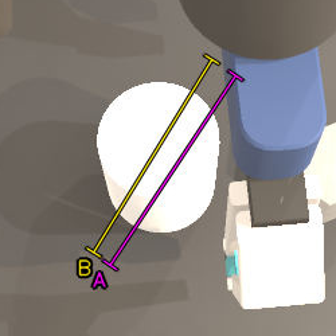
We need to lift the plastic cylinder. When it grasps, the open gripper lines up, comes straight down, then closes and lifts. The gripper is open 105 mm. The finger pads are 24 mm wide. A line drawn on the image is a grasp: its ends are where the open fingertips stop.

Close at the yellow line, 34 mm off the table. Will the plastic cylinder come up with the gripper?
Yes
